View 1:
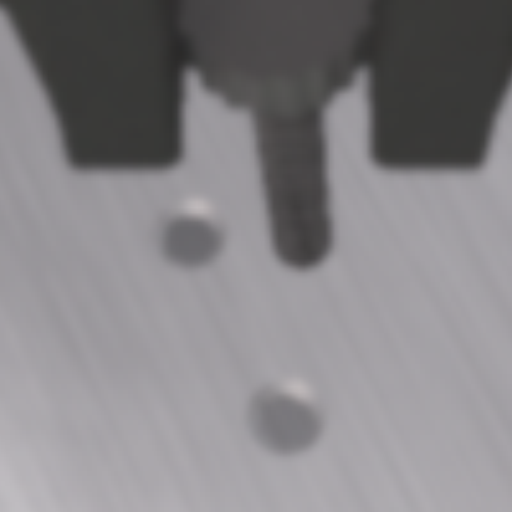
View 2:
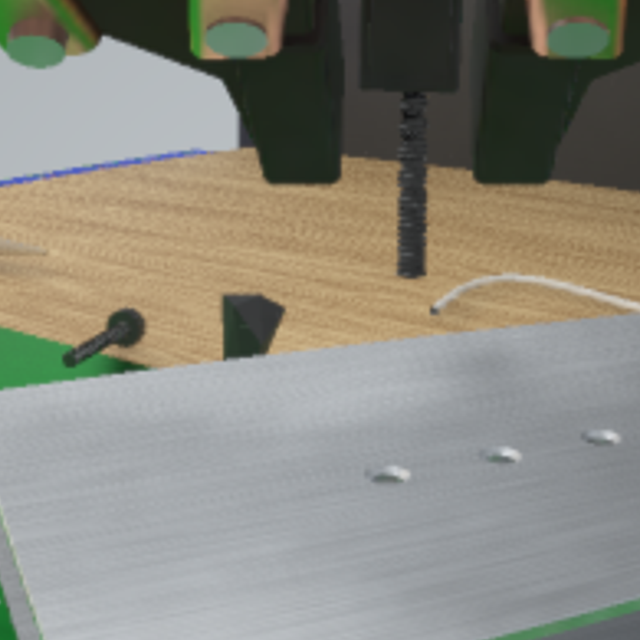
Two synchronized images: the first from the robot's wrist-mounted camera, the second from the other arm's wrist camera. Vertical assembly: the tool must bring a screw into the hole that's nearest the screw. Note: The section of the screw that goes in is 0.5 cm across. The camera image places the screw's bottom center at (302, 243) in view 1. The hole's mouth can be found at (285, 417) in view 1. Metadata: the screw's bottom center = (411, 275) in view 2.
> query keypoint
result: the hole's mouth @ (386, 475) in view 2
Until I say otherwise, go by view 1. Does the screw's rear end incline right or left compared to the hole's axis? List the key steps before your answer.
Bottom at (302, 243)
30 mm back along its center line: (281, 56)
If it were straight, that would be at (304, 50)
The difference has a component of 22.8 px left
At about 15.84 px/mm, that's 22.8 / 15.84 = 1.4 mm
Its rear end leans asin(1.4 / 30) = 3° that way, so its bottom points right
Final answer: left
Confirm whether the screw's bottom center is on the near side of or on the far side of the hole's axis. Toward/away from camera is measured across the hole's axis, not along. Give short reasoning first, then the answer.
View 1: bottom at (302, 243), hole at (285, 417)
View 2: bottom at (411, 275), hole at (386, 475)
Let g be the gap along the axis, d the offset away from view 1's camera, and s the offset to the right in view 1
s ≈ 1.5 mm
In view 1 it looks 13.8 mm out along the axis: 0.32 g + 0.95 d - 0.01 s = 13.8
In view 2 it looks 31.1 mm out along the axis: 0.92 g - 0.4 s = 31.1
Solving: g = 34.5 mm, d = 2.9 mm
Final answer: far side
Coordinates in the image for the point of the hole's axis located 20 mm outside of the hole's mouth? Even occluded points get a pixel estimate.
(284, 344)
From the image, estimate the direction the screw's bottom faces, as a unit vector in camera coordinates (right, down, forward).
[0.06, 0.22, 0.97]
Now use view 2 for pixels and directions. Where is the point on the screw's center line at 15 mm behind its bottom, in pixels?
(412, 180)
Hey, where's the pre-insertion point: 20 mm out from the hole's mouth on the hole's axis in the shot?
(389, 360)
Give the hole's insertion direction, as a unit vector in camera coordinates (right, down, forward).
[-0.03, 0.93, 0.37]
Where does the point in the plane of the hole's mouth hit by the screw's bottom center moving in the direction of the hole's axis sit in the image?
(405, 479)
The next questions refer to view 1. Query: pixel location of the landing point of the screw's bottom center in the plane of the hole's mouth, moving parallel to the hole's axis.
(301, 387)
